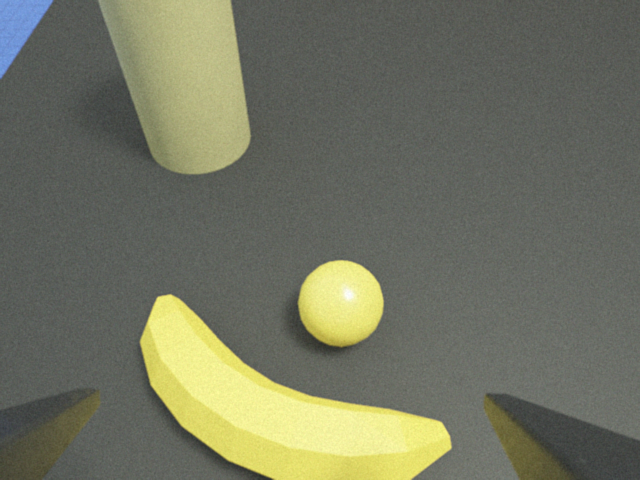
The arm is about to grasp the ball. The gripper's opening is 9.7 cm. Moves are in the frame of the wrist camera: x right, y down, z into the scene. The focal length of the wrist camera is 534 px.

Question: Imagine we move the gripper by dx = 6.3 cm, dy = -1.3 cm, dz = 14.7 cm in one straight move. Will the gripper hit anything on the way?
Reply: Yes

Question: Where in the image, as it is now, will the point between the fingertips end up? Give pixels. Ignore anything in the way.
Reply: (424, 291)

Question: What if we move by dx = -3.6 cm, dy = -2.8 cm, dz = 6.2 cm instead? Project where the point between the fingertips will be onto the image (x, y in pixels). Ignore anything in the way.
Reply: (202, 274)

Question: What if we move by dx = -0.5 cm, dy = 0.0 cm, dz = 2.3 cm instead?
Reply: (279, 375)

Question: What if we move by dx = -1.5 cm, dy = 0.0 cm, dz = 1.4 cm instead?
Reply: (238, 384)

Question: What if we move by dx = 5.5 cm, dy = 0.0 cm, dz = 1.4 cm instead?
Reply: (489, 384)
